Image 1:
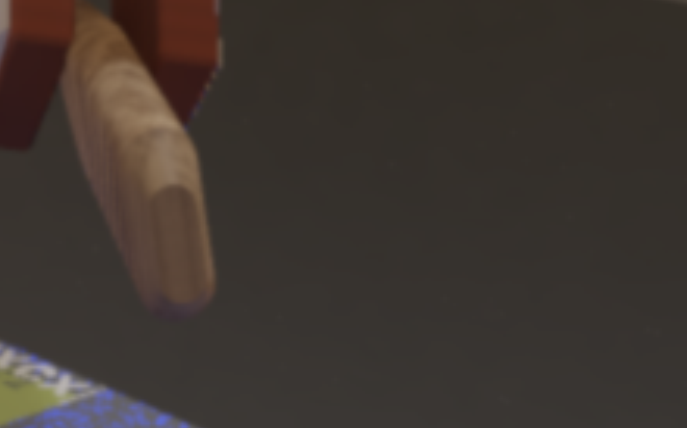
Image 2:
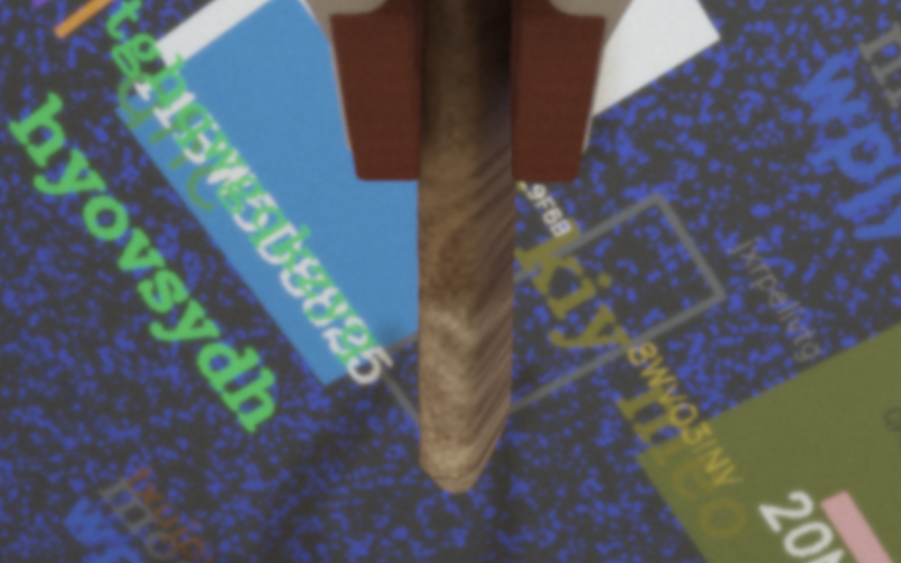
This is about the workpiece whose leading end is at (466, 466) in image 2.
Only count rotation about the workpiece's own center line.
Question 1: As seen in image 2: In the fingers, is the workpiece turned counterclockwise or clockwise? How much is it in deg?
19.0 degrees clockwise
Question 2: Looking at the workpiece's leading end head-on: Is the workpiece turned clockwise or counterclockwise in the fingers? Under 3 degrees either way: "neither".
Counterclockwise
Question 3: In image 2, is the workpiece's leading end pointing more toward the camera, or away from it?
Away
